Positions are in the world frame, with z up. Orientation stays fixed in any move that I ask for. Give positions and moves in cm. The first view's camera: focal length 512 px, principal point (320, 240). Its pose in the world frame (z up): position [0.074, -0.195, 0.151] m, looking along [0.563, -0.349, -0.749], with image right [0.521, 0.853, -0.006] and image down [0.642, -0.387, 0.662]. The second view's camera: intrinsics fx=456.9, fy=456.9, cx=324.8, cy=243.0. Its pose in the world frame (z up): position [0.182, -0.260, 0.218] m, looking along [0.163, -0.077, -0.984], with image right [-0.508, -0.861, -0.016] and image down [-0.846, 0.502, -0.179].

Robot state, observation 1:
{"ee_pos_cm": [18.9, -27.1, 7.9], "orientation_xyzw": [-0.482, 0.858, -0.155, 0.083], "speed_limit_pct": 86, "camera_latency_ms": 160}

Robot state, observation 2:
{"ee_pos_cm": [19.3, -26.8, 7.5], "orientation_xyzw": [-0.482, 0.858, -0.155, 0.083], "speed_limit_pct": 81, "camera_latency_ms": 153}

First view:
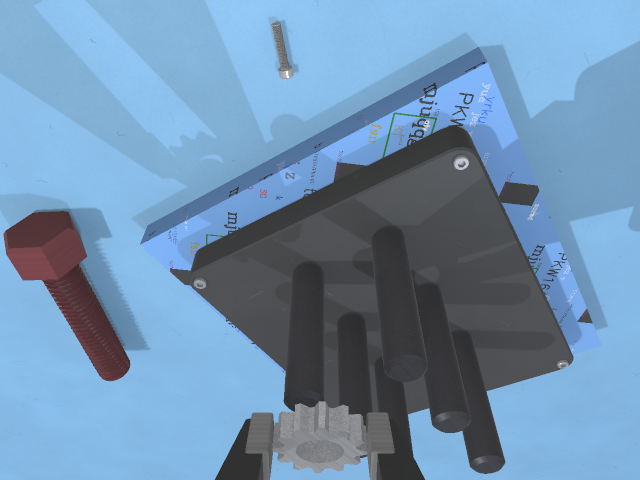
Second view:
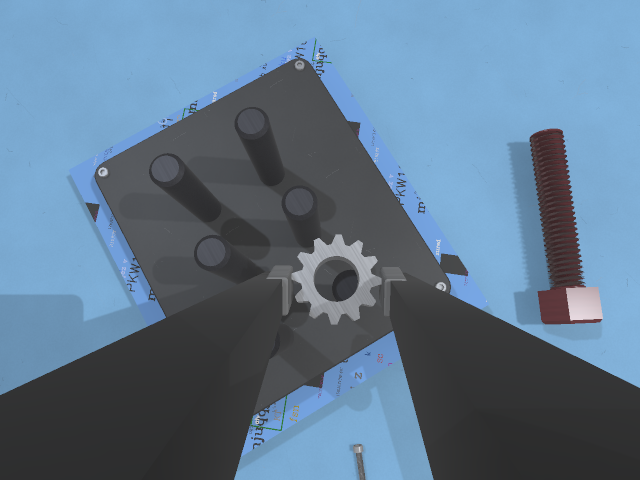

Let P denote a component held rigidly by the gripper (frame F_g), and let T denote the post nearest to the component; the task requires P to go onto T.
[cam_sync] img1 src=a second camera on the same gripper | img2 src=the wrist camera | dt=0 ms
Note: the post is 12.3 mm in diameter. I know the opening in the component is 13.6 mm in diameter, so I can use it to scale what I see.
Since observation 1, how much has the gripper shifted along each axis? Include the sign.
[0.4, 0.3, -0.4]
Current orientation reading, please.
[-0.482, 0.858, -0.155, 0.083]
